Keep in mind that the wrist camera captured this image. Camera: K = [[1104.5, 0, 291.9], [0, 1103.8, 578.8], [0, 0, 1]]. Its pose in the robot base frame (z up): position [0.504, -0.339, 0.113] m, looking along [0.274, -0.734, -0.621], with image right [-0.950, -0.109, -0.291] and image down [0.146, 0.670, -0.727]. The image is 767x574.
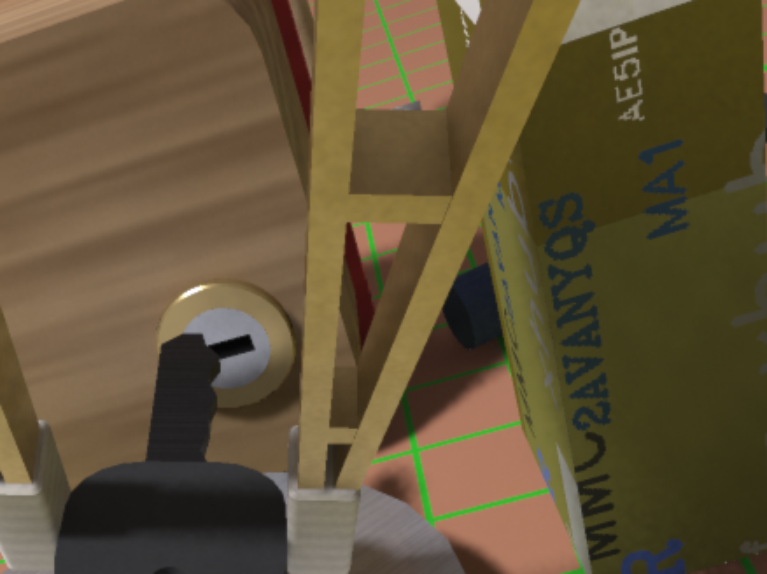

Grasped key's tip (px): [193, 340]
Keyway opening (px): [225, 349]
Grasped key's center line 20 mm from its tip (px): [185, 422]
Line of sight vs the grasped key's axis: 32 degrees
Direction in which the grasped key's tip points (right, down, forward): [-0.01, -0.70, 0.72]
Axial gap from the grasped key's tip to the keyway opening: 19 mm
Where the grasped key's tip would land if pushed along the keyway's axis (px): [201, 282]
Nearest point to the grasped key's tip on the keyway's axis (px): [219, 410]
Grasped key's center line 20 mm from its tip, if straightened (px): [183, 414]
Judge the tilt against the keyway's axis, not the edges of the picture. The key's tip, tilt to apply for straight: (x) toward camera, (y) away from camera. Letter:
y
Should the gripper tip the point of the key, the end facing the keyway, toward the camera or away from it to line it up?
Away from it
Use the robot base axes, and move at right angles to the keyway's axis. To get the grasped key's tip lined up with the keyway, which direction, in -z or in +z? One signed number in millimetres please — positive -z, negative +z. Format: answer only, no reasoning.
12
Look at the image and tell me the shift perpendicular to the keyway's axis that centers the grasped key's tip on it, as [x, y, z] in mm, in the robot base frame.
[0.3, 0.0, -12.2]
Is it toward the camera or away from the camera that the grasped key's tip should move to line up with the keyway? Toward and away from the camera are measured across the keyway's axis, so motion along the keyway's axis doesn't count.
Away
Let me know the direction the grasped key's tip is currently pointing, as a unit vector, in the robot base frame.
[0.11, -0.99, 0.07]
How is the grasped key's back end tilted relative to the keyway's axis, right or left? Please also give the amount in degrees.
Right, 1 degree
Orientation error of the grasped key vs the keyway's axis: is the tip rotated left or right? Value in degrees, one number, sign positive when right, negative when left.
-1
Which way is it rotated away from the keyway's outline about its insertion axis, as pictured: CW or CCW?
CW
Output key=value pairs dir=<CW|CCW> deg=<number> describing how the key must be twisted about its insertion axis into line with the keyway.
dir=CCW deg=18
